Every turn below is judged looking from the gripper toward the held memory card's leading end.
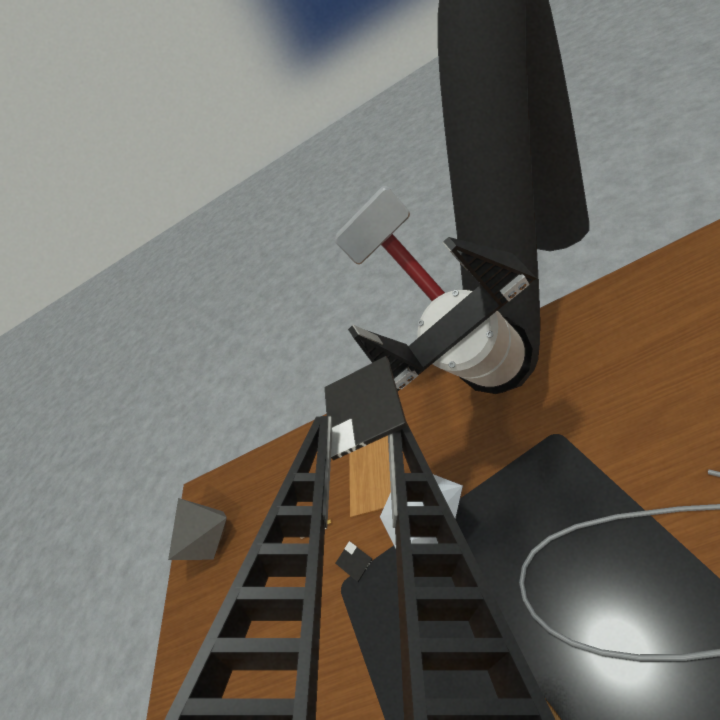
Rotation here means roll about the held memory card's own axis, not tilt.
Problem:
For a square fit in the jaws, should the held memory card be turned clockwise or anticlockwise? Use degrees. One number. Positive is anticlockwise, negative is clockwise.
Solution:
-28

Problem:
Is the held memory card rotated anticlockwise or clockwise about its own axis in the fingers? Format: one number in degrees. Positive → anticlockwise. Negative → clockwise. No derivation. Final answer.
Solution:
+28

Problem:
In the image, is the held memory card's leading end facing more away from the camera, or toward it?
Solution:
away
